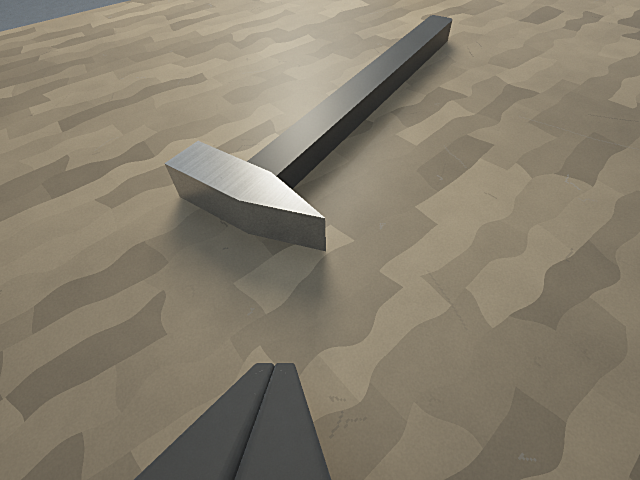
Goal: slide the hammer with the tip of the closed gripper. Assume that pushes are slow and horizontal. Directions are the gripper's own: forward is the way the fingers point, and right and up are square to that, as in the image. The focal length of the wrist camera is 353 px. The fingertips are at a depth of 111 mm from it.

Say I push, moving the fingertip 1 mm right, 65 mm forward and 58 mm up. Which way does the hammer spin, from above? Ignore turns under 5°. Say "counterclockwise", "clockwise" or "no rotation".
counterclockwise

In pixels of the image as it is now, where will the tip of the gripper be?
[293, 186]

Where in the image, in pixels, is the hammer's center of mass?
[265, 170]
